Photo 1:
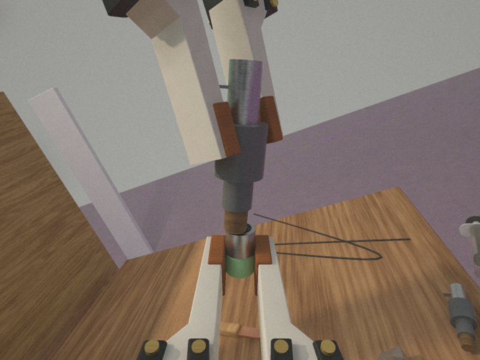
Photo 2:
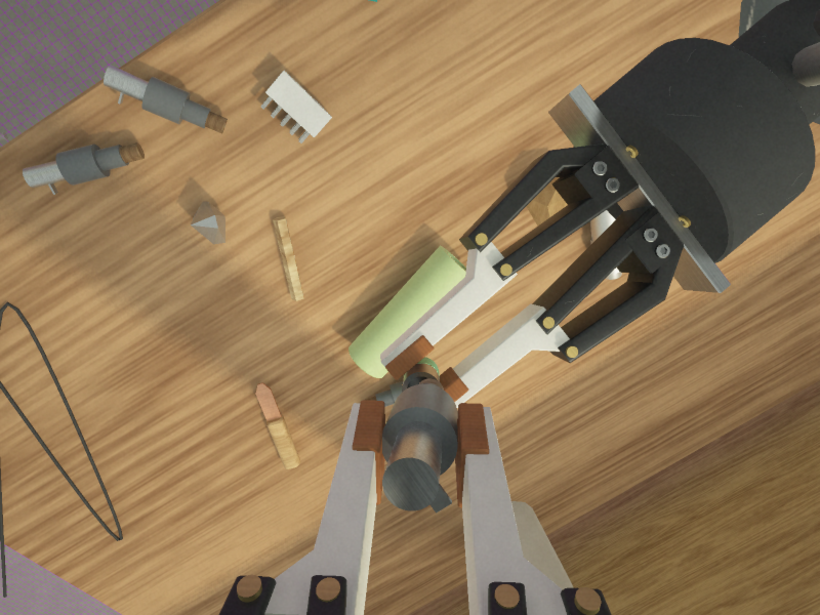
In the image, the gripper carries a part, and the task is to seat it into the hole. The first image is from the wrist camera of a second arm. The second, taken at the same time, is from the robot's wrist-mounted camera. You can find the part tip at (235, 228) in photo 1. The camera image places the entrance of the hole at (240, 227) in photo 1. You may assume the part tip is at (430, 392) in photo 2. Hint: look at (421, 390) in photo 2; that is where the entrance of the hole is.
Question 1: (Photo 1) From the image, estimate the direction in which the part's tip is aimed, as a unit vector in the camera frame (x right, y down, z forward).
[-0.06, 0.95, 0.32]

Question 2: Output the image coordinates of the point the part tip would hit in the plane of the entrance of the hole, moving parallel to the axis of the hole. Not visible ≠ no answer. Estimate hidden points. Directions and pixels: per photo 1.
(235, 230)

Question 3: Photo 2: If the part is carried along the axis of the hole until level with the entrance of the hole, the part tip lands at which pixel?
(430, 391)

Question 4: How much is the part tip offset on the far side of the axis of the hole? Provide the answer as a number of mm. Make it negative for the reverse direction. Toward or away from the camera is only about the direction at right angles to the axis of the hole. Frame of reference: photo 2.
0.4

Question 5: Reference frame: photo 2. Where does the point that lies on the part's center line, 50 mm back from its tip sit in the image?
(418, 446)

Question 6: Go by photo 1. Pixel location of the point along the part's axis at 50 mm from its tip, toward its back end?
(242, 118)

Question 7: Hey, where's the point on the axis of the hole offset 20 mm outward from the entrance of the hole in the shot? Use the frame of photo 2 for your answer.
(420, 409)

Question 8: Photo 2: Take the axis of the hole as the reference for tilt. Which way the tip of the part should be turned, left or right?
It should be turned to the left.

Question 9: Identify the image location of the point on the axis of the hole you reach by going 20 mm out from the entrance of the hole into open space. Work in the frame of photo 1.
(240, 188)
